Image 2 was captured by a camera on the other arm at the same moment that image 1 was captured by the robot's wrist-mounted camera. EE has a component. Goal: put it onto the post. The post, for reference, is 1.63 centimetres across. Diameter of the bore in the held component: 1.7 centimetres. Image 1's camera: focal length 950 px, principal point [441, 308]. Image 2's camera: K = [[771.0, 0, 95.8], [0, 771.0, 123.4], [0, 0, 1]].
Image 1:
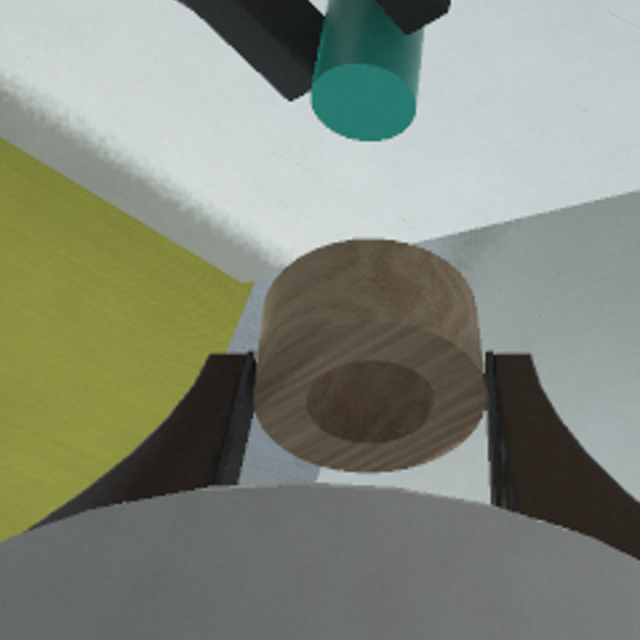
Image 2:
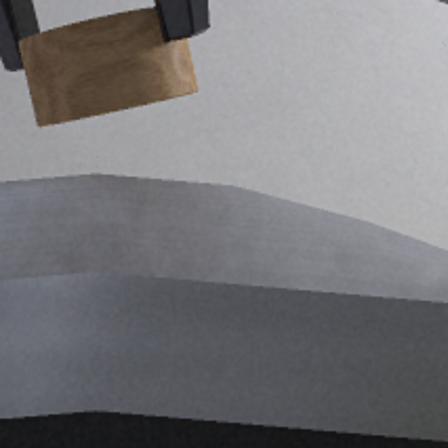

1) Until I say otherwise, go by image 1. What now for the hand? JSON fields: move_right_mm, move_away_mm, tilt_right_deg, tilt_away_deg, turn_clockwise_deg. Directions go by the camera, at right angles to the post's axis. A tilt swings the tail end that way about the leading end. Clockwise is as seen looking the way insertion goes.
{"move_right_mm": -5.2, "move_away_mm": -10.7, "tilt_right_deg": -5, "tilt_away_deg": 13, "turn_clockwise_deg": 0}
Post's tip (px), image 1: [363, 104]
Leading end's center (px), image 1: [370, 318]
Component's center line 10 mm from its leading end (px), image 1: [370, 370]
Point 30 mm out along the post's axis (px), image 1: [340, 263]
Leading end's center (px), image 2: [117, 109]
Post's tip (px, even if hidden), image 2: [96, 288]
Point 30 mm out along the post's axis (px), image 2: [96, 111]
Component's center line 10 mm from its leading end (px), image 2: [106, 56]
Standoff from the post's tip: 31 mm
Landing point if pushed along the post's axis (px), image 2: [118, 279]
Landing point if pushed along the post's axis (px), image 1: [389, 156]
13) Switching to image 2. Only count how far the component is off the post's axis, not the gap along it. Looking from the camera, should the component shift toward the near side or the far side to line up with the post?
Near side
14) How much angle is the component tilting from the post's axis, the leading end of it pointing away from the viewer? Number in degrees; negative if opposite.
6
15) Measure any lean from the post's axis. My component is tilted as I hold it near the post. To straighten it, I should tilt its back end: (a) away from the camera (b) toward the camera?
a
